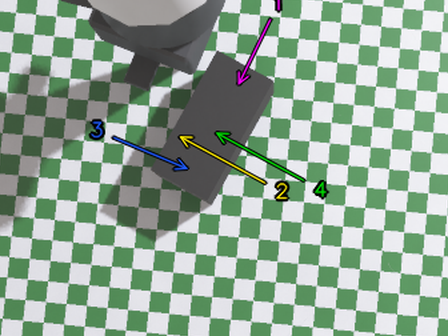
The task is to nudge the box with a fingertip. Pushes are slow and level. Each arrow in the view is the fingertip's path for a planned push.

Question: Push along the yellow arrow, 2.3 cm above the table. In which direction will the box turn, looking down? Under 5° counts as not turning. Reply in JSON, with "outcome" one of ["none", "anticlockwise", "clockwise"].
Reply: {"outcome": "clockwise"}
